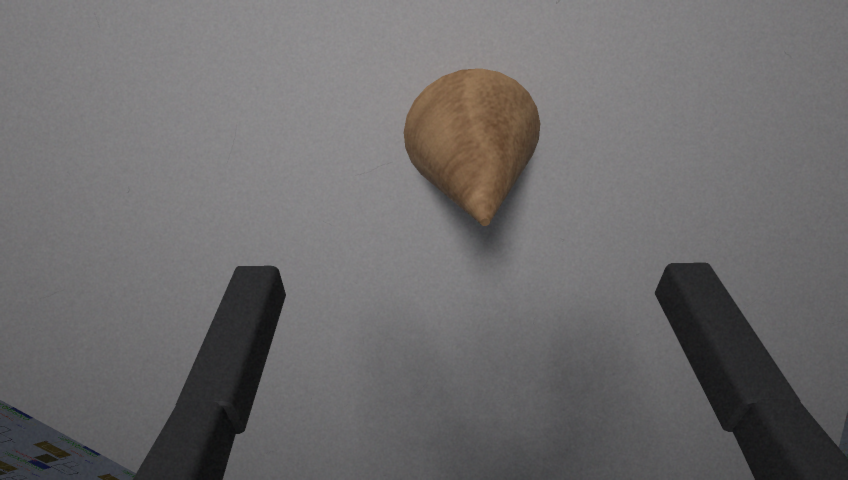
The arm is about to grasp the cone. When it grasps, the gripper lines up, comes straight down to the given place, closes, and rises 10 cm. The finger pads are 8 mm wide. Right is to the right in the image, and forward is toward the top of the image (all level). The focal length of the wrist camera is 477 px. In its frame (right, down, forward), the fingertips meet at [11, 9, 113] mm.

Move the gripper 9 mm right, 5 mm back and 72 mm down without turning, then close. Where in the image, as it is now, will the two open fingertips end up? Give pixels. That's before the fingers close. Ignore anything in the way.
[357, 148] and [604, 146]

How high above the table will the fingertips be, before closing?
41 mm

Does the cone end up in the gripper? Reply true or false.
false

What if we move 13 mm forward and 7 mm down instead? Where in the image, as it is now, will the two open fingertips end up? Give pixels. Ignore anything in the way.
[279, 220] and [666, 217]

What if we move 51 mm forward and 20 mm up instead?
[179, 117] and [834, 110]

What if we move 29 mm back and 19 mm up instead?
[287, 420] and [651, 418]

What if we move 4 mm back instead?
[286, 292] and [654, 290]

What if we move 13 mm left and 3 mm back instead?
[230, 291] and [599, 288]

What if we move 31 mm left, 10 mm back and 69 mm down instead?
[245, 163] and [491, 161]

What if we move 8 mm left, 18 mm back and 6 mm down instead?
[272, 311] and [601, 309]
